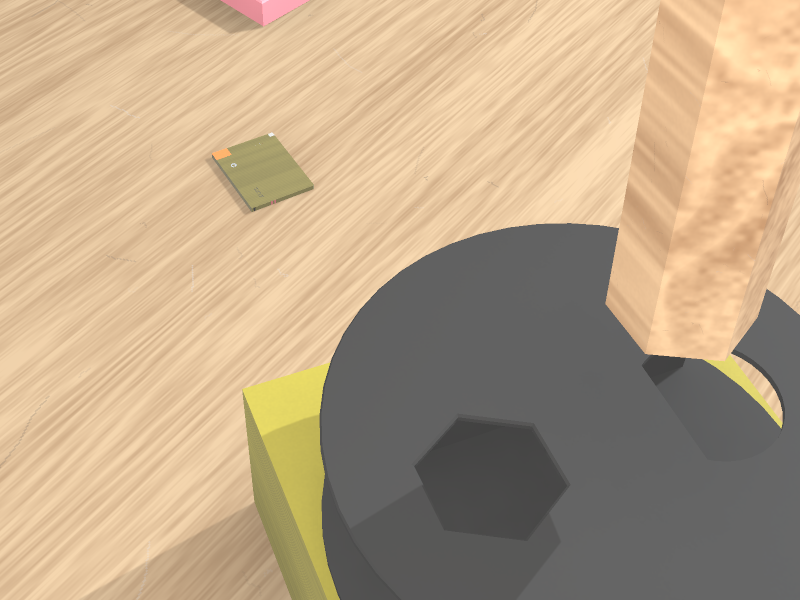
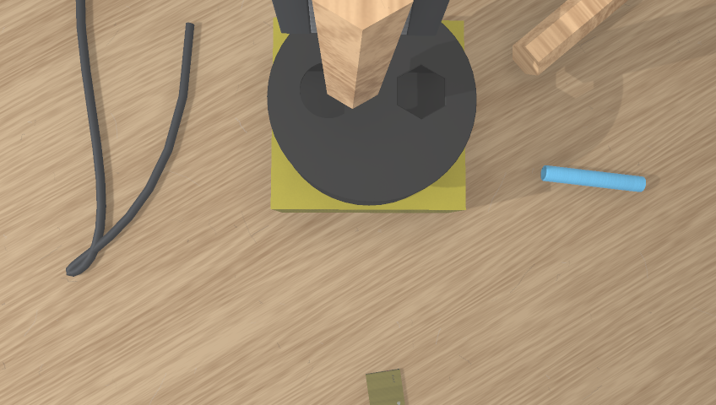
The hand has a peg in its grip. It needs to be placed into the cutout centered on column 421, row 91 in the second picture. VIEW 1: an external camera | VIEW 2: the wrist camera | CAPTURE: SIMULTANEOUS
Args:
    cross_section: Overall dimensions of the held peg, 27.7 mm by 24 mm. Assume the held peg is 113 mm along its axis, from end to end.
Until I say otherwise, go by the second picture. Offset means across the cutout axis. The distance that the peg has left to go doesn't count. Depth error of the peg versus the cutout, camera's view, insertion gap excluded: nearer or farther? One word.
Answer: nearer

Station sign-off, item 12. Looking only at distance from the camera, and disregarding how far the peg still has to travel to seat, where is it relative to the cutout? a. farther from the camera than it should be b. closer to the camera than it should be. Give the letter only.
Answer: b

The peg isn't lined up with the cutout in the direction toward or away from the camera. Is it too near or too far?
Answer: Too near

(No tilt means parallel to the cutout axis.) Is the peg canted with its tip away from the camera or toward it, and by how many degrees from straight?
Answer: Tip away from the camera, 5°

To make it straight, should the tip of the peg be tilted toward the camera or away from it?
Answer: The tip should be tilted 5° toward the camera.

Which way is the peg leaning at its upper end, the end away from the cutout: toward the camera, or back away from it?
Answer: Toward the camera

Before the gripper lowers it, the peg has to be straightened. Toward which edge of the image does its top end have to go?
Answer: Left

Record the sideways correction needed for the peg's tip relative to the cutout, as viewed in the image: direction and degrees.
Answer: Right, 2°

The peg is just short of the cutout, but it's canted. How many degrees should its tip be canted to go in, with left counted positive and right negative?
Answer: -2°

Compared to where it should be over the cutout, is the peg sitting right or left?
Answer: left

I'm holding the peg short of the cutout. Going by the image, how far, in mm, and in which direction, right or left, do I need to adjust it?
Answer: 34.7 mm, right

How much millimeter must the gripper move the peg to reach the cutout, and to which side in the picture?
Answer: 34.7 mm to the right
